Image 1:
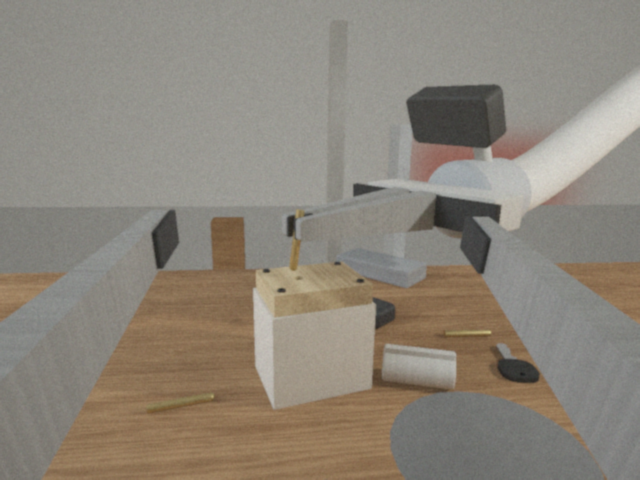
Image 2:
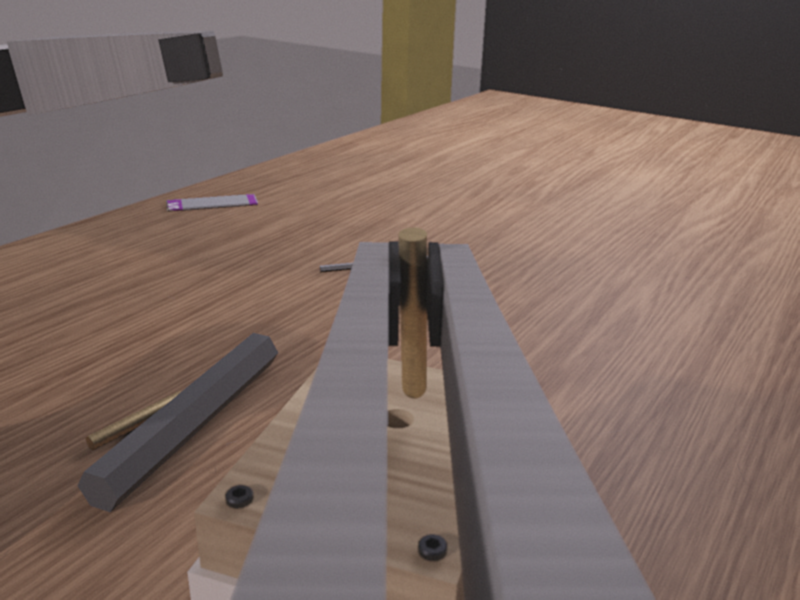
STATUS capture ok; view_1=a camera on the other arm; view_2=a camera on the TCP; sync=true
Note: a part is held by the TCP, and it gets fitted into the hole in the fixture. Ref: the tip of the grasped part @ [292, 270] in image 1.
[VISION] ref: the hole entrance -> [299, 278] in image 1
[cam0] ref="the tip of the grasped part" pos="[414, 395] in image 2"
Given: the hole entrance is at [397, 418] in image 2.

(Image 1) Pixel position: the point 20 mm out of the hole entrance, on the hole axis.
[299, 245]

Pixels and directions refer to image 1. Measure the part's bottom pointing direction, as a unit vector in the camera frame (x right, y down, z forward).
[-0.13, 0.97, 0.21]

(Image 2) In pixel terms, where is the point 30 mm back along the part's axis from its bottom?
[413, 268]

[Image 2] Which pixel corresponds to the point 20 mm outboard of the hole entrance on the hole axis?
[399, 331]

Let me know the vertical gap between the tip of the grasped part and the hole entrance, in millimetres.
4.2 mm

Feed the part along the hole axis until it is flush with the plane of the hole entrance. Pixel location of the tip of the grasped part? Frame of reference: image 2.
[413, 412]

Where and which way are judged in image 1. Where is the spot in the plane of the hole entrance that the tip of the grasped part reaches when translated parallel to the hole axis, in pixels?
[292, 277]

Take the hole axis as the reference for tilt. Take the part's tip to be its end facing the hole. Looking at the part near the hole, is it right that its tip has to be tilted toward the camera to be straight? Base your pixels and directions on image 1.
No

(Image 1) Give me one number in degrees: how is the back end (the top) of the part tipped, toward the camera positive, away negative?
-2°

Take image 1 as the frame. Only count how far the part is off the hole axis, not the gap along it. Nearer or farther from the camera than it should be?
farther

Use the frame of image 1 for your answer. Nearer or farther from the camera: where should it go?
nearer

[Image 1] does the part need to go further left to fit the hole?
no

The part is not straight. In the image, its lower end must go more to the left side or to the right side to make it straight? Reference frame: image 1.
right

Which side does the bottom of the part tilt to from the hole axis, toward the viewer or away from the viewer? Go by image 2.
away

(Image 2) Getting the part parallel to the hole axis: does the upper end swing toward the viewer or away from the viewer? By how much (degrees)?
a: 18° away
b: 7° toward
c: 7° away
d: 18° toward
c

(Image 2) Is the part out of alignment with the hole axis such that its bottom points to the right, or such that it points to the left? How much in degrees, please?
right, 2°
